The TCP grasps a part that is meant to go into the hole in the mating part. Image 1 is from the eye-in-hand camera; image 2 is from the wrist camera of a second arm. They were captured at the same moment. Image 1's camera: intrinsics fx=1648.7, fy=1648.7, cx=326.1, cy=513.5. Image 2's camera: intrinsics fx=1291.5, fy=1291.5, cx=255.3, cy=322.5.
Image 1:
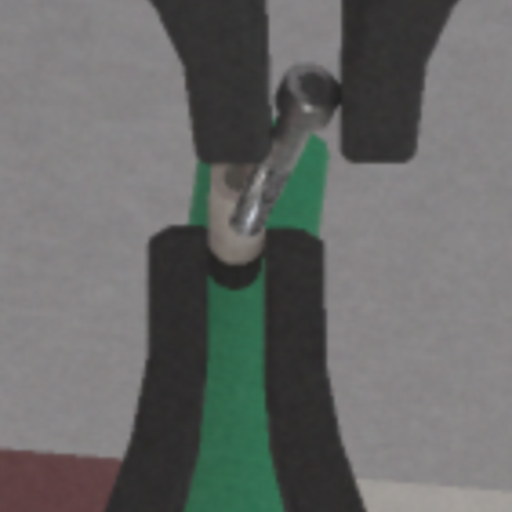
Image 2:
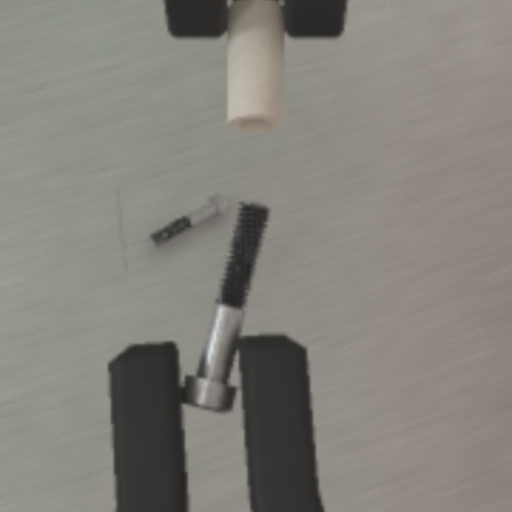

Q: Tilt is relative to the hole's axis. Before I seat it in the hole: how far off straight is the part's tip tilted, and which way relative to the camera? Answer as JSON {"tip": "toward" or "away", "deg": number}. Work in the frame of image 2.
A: {"tip": "toward", "deg": 6}
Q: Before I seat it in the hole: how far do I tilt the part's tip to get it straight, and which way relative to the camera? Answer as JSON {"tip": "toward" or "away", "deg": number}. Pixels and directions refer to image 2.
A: {"tip": "away", "deg": 6}
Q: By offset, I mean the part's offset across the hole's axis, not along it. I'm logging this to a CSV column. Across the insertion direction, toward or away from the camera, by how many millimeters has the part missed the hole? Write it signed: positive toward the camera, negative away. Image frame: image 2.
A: 14
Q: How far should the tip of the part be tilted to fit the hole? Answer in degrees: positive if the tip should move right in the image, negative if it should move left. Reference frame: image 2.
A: -14°
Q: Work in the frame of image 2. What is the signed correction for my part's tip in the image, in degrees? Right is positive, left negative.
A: -14°
